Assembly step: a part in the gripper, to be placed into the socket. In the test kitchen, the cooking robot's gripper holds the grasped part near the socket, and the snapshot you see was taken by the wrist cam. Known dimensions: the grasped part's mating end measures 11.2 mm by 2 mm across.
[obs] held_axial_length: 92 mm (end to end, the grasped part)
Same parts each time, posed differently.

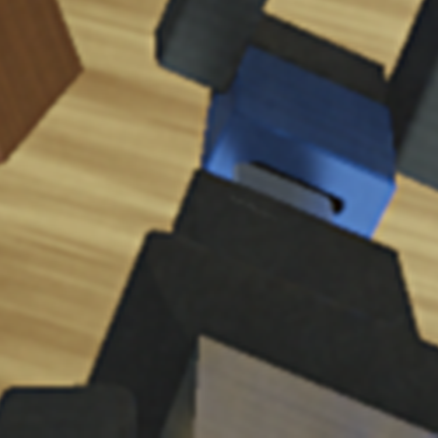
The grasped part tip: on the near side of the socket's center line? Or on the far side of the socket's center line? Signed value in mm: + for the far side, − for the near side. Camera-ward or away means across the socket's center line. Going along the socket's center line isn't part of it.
-0.7
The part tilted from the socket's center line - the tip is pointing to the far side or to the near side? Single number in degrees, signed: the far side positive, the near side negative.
12
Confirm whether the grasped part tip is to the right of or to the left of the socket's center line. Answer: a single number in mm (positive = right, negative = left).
-1.6
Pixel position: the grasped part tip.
(281, 187)
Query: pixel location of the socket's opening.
(296, 188)
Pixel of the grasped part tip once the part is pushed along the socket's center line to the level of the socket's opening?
(281, 180)
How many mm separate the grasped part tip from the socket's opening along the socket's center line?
1.4 mm

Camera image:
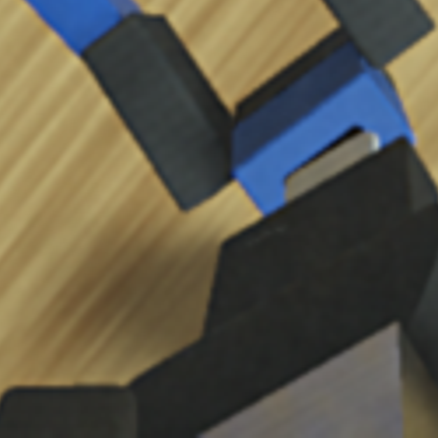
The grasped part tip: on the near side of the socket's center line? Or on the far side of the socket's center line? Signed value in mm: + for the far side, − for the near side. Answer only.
-4.1
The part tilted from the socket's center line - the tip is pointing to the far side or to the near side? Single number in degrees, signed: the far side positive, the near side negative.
-2
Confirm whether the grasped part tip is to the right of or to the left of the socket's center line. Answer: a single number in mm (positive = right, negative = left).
0.8
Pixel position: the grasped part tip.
(332, 161)
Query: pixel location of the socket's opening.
(324, 158)
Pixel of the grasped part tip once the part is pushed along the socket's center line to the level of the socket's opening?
(324, 121)
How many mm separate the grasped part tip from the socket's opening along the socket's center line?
15.2 mm

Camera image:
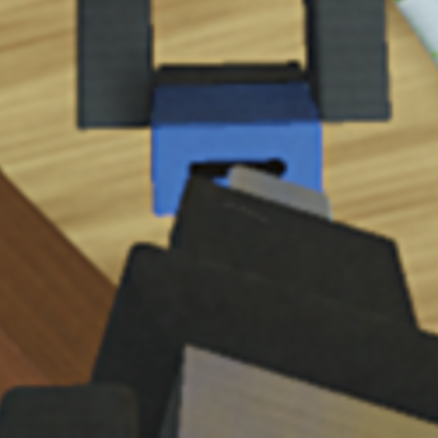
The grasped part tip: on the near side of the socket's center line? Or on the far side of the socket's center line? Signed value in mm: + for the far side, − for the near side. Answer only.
-1.0
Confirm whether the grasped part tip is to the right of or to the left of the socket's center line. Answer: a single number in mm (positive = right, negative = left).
4.3
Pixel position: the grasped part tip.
(279, 187)
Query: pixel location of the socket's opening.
(237, 169)
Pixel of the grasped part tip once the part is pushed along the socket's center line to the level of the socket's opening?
(273, 154)
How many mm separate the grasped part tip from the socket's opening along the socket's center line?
11.9 mm

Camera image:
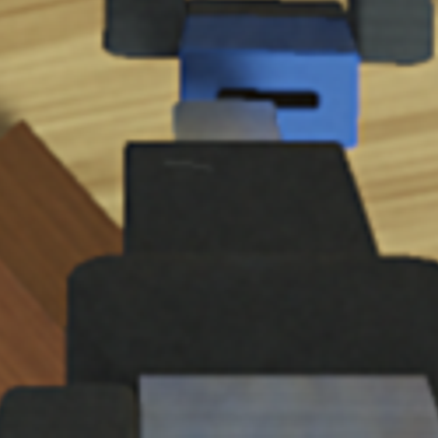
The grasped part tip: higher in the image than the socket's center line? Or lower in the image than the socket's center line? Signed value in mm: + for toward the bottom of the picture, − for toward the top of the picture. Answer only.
0.3
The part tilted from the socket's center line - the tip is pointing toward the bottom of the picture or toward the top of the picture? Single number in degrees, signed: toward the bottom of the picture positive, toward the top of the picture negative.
-7
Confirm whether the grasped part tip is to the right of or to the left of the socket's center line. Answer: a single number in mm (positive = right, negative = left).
-4.9
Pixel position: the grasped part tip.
(222, 109)
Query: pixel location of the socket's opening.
(268, 99)
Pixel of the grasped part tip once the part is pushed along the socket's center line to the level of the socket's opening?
(223, 101)
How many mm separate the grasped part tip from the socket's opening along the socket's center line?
Hard to tell when looking along the axis: about 0 to 6 mm. A look from the side would help.

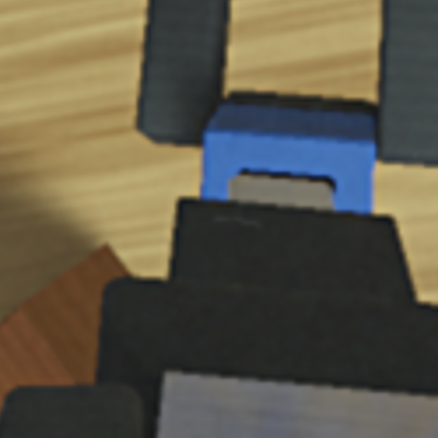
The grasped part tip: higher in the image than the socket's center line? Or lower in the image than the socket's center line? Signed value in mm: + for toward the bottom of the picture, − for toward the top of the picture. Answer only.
-1.8
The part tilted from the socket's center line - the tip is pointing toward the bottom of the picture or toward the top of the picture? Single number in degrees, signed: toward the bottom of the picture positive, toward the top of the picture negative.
-5
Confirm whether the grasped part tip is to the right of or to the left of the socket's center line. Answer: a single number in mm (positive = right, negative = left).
0.0
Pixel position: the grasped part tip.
(279, 187)
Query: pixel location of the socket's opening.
(286, 182)
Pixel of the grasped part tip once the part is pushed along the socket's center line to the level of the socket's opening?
(286, 166)
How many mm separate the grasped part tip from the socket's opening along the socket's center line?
Hard to tell when looking along the axis: about 0 to 15 mm. A look from the side would help.

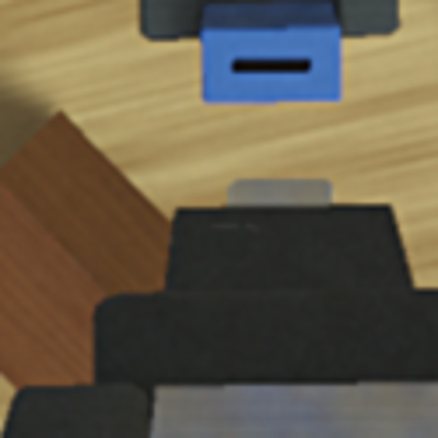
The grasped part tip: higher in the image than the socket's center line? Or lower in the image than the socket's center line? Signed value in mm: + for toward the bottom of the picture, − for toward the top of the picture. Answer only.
0.0
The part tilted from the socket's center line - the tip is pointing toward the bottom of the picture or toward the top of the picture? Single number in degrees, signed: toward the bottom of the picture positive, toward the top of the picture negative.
0
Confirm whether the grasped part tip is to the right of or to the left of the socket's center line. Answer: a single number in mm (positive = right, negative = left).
0.0
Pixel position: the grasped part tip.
(280, 187)
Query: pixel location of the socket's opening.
(271, 65)
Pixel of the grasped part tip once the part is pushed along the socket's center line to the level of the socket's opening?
(271, 65)
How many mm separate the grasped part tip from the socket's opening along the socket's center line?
Hard to tell when looking along the axis: about 33 to 58 mm. A look from the side would help.

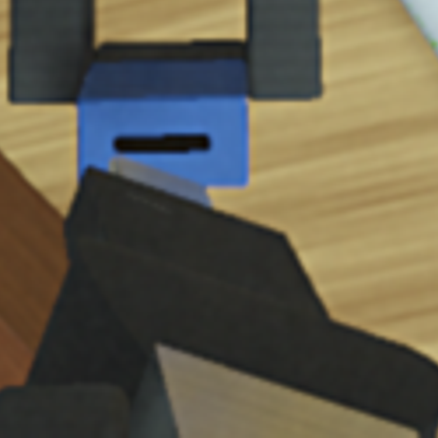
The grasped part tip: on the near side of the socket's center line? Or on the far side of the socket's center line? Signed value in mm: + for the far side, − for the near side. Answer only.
0.0
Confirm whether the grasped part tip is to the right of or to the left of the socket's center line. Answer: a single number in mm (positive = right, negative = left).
0.0
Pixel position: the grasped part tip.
(157, 177)
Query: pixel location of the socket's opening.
(162, 143)
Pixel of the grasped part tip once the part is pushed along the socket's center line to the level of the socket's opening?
(162, 144)
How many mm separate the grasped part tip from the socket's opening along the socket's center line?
12.4 mm

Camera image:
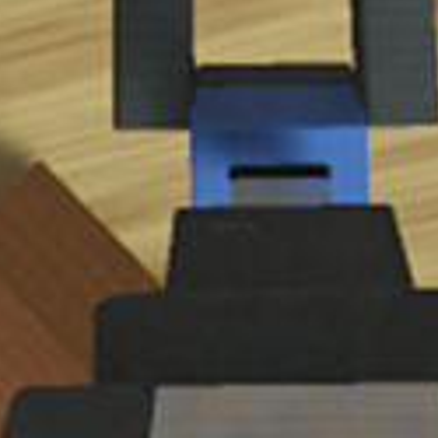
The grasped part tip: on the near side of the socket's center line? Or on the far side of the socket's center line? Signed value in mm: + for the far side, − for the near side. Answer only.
0.1
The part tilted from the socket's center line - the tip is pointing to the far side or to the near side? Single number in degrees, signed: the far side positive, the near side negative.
0
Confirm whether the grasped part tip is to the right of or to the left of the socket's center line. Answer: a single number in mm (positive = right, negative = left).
0.0
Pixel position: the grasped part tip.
(280, 187)
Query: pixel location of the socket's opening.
(279, 174)
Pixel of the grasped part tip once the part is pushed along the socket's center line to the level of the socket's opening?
(279, 175)
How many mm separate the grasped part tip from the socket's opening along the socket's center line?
4.2 mm
